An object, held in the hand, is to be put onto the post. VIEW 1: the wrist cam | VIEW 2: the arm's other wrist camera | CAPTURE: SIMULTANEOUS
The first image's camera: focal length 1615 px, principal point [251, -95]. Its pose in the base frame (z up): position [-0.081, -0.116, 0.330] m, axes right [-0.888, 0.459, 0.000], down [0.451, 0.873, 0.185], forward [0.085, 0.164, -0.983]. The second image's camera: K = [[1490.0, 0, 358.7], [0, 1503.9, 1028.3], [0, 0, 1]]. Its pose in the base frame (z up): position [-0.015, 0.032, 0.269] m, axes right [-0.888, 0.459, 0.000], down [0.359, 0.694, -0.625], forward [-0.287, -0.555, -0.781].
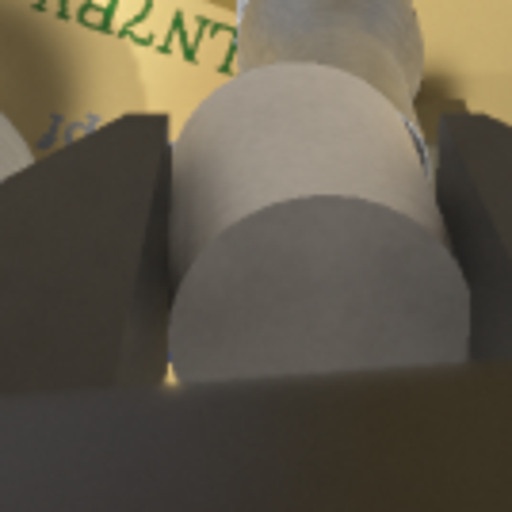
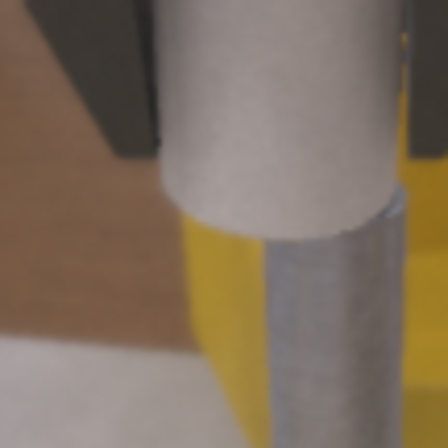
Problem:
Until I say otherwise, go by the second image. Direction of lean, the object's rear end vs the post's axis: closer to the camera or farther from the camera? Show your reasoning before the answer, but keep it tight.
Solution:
If it were straight, the object would be seen about 68° from end-on
It's seen about 64° from end-on
Its rear end leans 68 - 64 = 4° closer to the camera, so its leading end points farther from the camera
Final answer: closer
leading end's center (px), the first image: [293, 179]
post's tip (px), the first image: [351, 173]
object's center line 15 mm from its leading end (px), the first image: [311, 277]
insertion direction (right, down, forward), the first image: [0.00, -0.18, 0.98]
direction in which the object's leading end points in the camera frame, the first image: [-0.05, -0.25, 0.97]
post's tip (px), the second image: [333, 192]
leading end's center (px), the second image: [278, 181]
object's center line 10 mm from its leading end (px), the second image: [279, 35]
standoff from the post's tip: 0.9 mm
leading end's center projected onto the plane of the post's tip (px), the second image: [279, 193]
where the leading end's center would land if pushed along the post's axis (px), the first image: [292, 174]
